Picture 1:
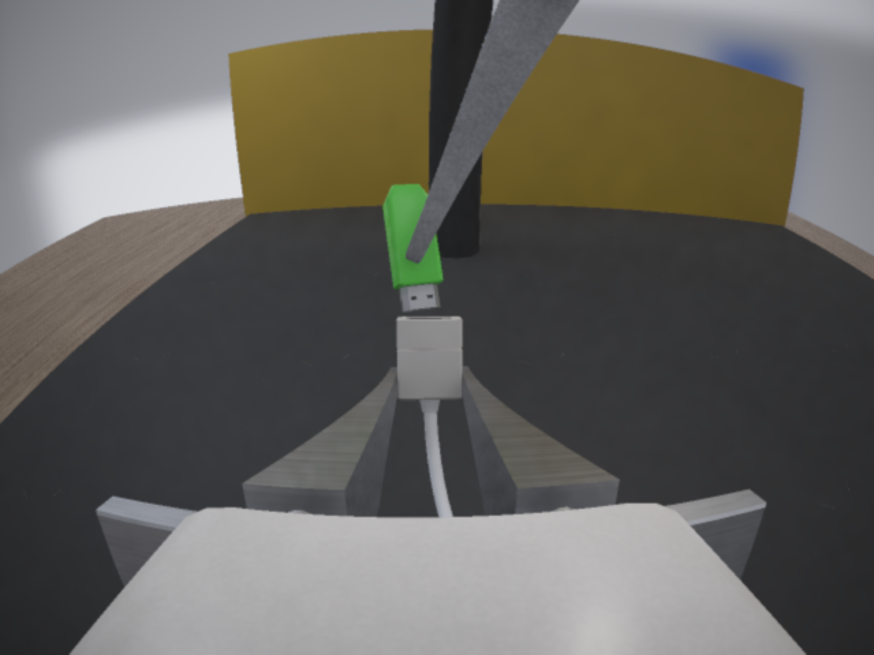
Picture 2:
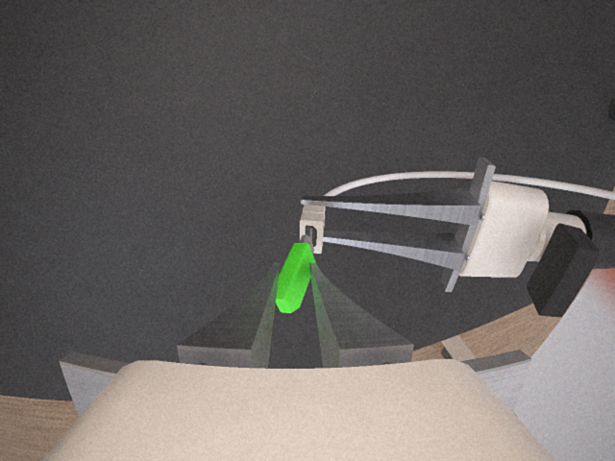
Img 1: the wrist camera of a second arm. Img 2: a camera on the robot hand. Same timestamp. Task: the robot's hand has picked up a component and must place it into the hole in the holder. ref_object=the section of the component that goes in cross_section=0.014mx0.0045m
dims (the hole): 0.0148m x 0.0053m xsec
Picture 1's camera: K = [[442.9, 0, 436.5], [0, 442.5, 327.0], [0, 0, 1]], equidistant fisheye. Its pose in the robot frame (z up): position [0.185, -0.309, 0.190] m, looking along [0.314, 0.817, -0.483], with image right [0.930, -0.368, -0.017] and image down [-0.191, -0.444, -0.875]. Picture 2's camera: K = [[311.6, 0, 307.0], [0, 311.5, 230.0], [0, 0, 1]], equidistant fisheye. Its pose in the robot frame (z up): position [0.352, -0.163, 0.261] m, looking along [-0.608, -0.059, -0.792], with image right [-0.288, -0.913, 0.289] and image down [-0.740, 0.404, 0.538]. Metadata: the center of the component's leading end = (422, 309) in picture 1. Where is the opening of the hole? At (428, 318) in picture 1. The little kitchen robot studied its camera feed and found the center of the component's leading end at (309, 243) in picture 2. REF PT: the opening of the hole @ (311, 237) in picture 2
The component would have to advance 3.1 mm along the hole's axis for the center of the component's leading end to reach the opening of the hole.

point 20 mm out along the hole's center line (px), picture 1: (428, 263)
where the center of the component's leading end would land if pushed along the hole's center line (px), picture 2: (309, 240)
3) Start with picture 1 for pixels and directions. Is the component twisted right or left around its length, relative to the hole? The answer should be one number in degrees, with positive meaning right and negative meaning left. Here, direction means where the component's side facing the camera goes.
16
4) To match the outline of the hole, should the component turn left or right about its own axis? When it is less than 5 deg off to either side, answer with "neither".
left
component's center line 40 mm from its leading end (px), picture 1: (407, 207)
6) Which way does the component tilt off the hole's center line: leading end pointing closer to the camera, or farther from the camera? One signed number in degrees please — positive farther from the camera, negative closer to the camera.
-10
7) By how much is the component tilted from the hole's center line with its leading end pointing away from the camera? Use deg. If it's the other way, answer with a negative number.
-10
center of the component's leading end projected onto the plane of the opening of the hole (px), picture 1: (422, 318)
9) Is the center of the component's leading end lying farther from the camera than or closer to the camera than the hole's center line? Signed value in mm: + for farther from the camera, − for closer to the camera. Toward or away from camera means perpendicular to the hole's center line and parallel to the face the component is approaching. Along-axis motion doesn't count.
0.8
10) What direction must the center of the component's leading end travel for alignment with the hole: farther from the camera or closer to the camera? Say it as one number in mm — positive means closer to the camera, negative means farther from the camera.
0.8
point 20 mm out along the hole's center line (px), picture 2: (307, 257)
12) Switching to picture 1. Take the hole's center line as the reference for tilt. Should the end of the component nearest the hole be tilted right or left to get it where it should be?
left
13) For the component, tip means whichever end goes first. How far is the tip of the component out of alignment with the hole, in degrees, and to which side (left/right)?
8 degrees, right
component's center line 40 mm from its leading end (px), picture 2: (288, 293)
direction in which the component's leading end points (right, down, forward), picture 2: [0.27, -0.62, 0.74]
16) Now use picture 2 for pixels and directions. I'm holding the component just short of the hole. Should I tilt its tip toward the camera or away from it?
Away from the camera.
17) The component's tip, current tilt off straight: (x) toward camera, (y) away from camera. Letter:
x
